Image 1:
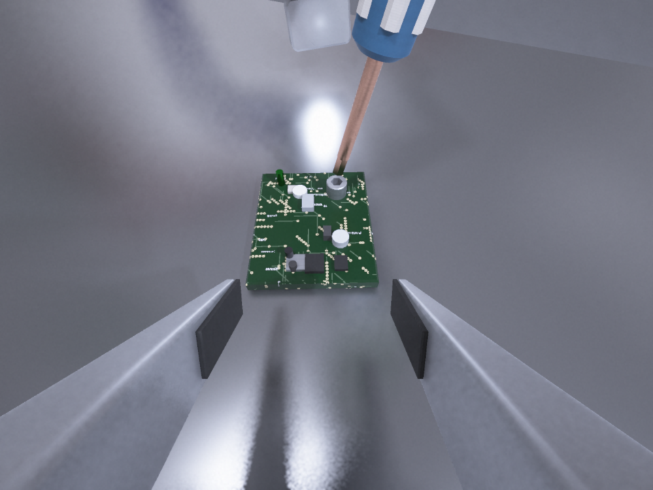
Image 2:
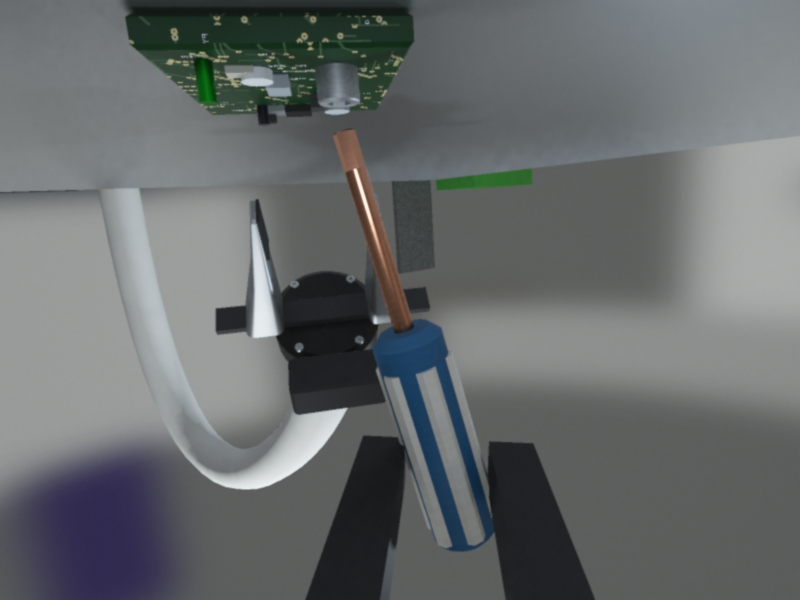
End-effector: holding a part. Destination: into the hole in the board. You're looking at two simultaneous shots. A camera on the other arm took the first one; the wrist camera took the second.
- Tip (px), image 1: [337, 172]
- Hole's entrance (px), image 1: [336, 181]
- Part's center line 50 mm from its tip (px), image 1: [372, 69]
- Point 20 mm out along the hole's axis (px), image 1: [337, 149]
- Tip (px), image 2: [343, 131]
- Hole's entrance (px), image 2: [339, 103]
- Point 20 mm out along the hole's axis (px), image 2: [346, 183]
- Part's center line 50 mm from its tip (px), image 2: [398, 309]
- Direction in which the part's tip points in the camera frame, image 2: [-0.28, -0.93, -0.24]
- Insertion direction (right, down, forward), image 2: [-0.06, -0.98, -0.20]
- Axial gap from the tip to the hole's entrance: 6.7 mm
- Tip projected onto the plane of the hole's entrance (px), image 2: [341, 104]
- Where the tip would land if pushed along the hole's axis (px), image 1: [337, 182]
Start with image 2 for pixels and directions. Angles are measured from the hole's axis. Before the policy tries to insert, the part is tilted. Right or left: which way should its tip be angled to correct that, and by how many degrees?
Right, 12.9 degrees
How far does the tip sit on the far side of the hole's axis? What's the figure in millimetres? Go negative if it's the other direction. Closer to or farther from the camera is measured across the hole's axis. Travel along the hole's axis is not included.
+0.7
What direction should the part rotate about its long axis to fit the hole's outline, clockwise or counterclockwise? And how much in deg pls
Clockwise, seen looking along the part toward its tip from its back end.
Clockwise, 13.9°
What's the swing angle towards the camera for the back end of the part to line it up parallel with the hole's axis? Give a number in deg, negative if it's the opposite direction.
+1.1
